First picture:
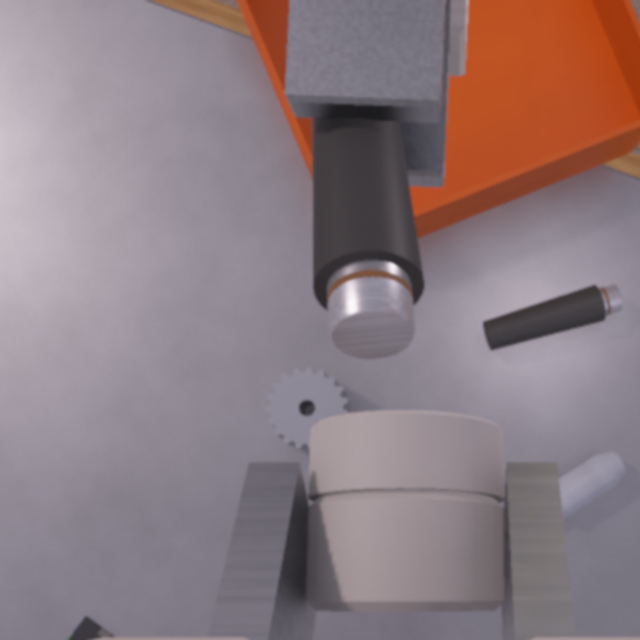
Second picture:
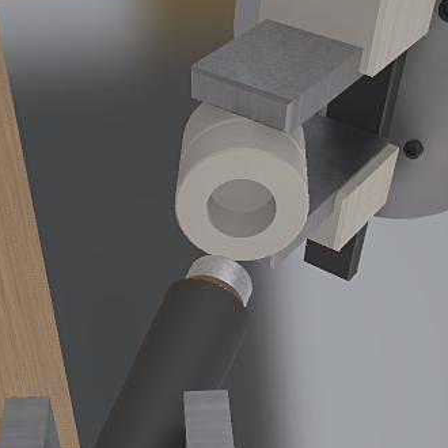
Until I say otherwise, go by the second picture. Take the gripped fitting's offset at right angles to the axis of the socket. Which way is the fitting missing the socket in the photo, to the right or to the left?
It's missing it to the left.
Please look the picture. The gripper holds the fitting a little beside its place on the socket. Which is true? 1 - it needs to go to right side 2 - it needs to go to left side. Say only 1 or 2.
1
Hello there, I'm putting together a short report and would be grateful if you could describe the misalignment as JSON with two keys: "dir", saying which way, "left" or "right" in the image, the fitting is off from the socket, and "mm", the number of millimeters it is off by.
{"dir": "left", "mm": 3}
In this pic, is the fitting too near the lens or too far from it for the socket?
Too far
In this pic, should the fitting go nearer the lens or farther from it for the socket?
Nearer
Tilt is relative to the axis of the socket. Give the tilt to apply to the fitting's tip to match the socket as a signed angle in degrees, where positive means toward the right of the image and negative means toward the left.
-17.0°
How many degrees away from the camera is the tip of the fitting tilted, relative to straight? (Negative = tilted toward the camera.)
-6.6°
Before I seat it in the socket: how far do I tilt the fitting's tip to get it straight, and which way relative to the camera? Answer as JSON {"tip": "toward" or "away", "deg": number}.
{"tip": "away", "deg": 6.6}
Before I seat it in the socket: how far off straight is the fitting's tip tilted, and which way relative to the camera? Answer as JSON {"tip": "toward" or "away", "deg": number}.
{"tip": "toward", "deg": 6.6}
